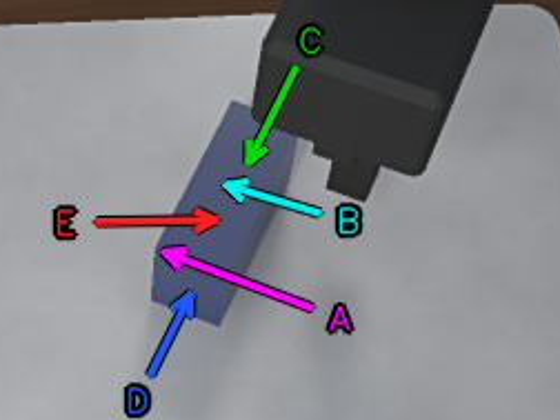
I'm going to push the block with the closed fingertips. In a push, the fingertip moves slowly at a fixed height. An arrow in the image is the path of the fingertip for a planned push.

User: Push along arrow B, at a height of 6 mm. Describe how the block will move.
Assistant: It slides, and turns counterclockwise by about 35° (seen from above).

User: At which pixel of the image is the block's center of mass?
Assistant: (225, 212)
